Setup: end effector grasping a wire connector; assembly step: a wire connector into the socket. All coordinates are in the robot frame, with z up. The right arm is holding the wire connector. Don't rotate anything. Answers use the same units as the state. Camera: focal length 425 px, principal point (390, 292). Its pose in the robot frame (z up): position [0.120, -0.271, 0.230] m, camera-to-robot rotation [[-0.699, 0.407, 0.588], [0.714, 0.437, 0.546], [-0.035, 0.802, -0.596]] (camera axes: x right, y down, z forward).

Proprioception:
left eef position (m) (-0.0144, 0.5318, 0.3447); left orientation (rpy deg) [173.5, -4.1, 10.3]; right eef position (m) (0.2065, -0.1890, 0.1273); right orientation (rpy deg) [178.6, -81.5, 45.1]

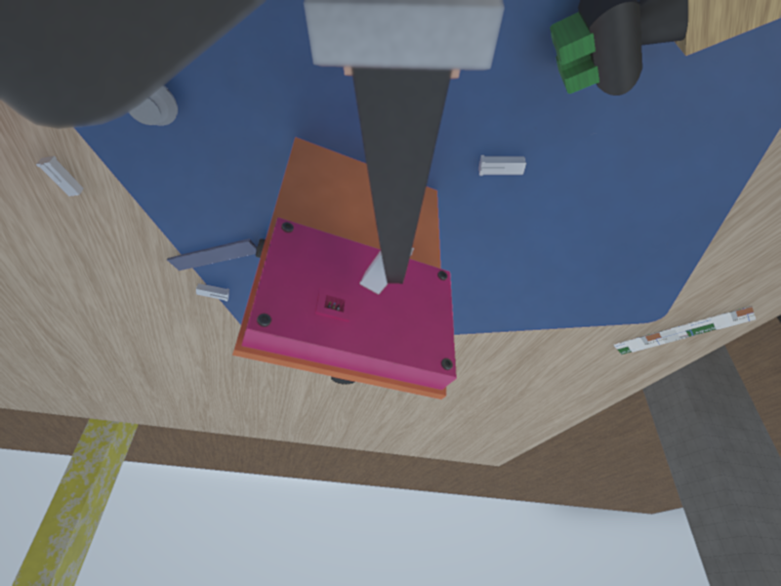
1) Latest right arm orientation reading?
[178.6, -81.5, 45.1]
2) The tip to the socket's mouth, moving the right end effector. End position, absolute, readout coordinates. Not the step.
(0.2302, -0.1894, 0.1262)
